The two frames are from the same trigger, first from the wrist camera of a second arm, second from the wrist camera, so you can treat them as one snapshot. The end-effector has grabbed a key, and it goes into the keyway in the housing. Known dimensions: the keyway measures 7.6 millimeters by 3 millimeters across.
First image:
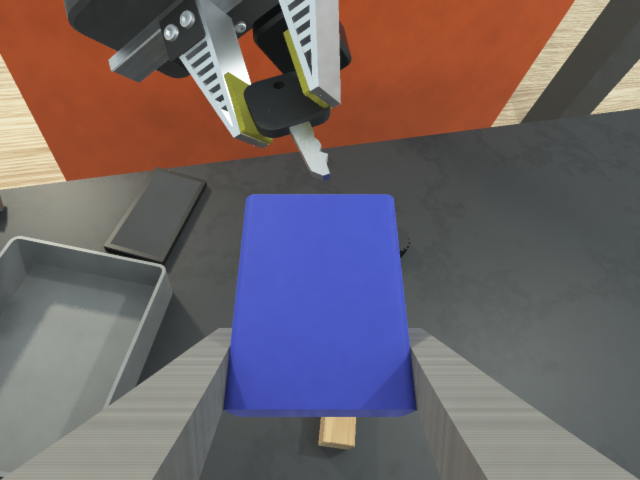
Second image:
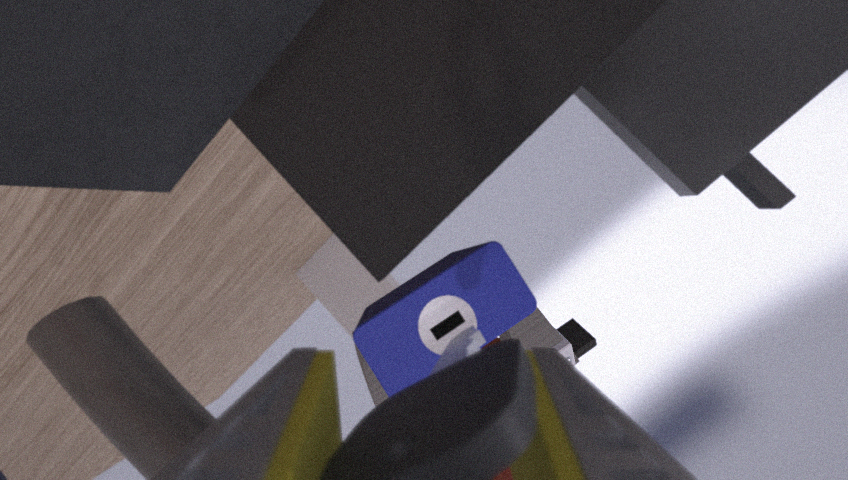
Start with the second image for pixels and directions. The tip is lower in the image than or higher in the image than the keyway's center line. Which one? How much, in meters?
lower, 0.0001 m
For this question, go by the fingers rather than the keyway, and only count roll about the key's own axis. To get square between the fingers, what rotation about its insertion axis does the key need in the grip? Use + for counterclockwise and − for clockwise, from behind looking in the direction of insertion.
-31°
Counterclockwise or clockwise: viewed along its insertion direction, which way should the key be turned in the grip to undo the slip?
It should be turned clockwise in the grip.
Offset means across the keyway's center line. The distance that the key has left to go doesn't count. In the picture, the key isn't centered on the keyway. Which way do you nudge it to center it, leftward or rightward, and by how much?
Leftward, 3.1 mm
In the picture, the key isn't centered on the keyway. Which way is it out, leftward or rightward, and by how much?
Rightward, 3.1 mm
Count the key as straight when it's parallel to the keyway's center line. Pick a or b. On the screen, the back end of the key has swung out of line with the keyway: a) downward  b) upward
a
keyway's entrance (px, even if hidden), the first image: [317, 210]
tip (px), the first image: [326, 177]
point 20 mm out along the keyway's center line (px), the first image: [317, 155]
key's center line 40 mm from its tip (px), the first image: [281, 93]
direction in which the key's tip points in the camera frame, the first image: [0.37, 0.78, -0.50]
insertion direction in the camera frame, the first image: [0.00, 0.88, -0.48]
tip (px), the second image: [471, 332]
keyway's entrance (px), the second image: [447, 325]
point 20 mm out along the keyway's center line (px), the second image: [466, 340]
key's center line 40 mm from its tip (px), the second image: [415, 450]
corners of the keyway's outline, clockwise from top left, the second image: [429, 329], [458, 309], [465, 321], [436, 340]
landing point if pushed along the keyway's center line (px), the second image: [461, 325]
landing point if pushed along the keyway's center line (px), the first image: [326, 207]
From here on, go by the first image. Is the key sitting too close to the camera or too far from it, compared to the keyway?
Too close
